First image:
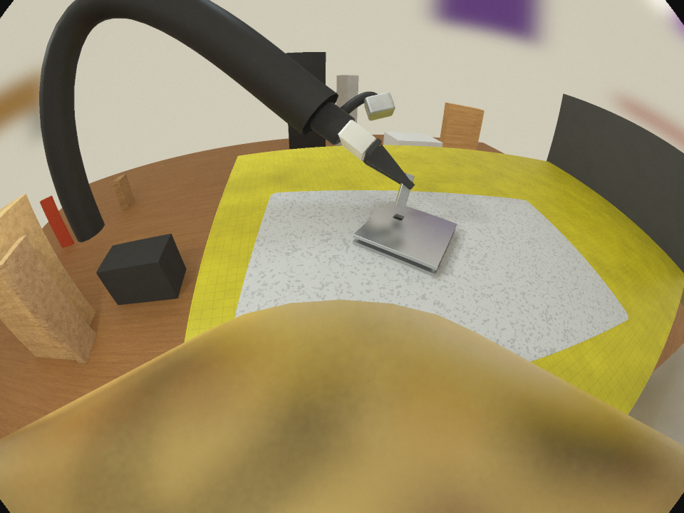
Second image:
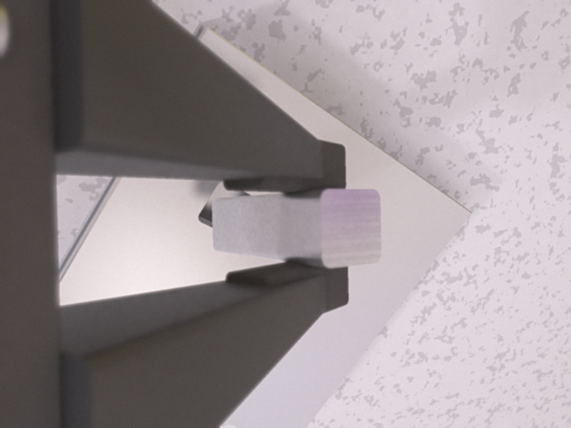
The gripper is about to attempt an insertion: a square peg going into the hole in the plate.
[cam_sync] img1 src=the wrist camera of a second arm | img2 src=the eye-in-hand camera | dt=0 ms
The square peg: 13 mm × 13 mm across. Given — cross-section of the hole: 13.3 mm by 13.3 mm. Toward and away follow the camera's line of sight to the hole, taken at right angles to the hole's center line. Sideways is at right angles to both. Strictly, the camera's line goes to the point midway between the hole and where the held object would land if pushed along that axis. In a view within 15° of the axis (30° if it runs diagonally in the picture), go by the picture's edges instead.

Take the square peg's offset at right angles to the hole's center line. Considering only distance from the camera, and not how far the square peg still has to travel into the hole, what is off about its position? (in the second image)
It is too close to the camera

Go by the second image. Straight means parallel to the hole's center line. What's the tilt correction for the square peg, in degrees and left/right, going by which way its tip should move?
23° right

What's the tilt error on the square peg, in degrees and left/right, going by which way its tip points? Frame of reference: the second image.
23° left

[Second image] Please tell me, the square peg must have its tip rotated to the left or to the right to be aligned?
To the right.

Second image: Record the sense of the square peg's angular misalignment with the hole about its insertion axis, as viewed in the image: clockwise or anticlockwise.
anticlockwise

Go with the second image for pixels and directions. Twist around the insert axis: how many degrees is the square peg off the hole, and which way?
26°, counterclockwise

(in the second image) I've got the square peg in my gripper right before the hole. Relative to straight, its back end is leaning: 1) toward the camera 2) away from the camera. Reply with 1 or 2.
1

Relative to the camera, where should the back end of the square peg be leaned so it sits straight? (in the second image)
Away from the camera

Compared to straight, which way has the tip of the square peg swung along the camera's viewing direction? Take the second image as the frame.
Away from the camera
